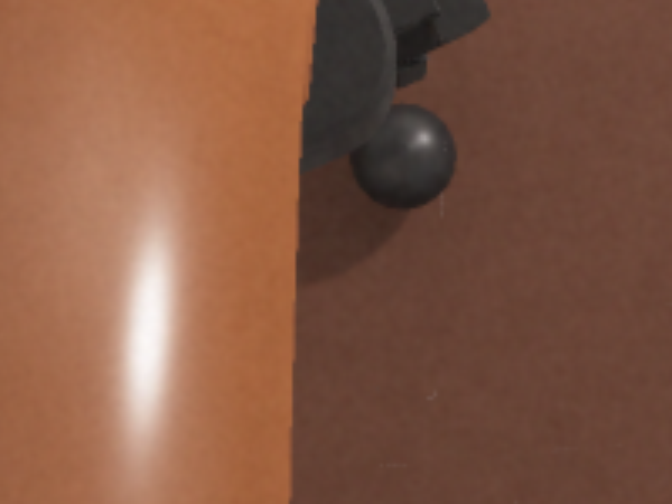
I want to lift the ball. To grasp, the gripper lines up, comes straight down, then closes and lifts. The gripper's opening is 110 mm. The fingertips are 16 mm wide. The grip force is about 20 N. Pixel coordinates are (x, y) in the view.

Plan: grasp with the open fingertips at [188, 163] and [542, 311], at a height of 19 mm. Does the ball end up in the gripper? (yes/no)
no
